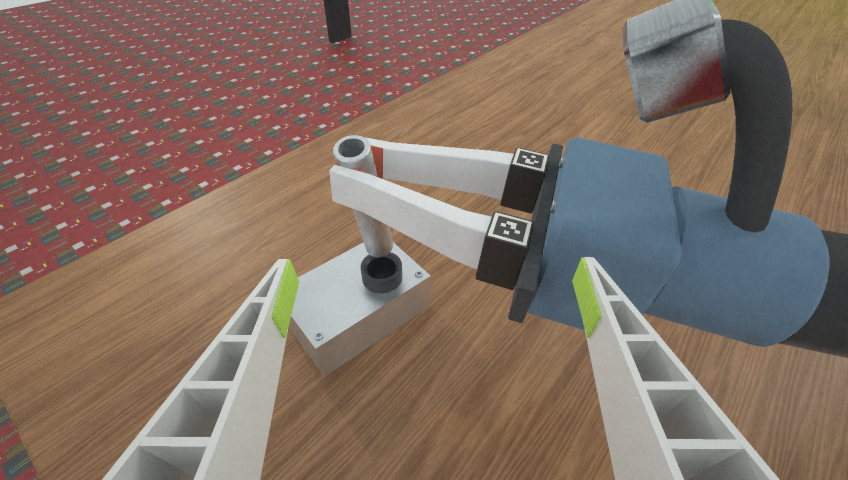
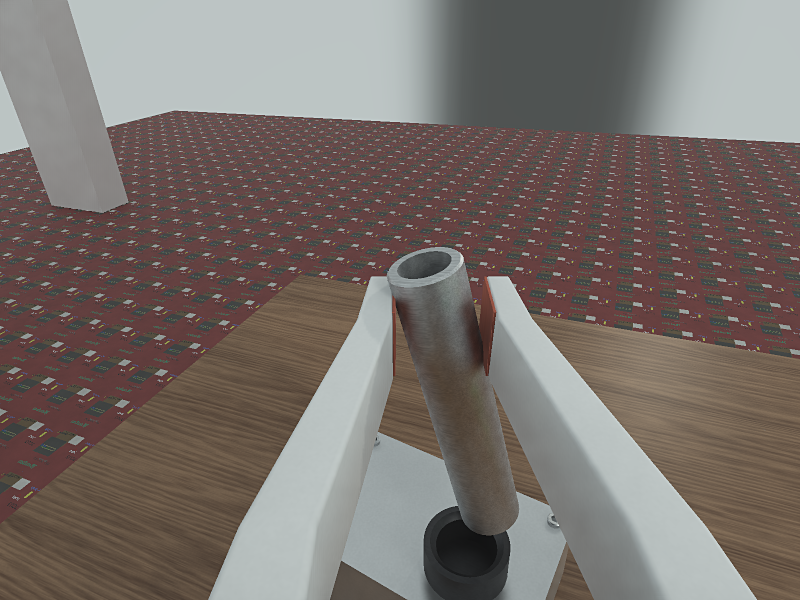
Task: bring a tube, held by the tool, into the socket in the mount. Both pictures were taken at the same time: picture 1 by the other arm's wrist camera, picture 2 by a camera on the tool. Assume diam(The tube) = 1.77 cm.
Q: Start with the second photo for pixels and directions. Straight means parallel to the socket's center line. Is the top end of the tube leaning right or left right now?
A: Left
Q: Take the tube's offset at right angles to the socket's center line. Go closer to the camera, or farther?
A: Closer.
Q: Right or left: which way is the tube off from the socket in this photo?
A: It's off to the right.
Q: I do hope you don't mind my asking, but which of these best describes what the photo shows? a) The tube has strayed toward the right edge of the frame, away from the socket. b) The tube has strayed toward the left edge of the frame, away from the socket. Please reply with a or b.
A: a
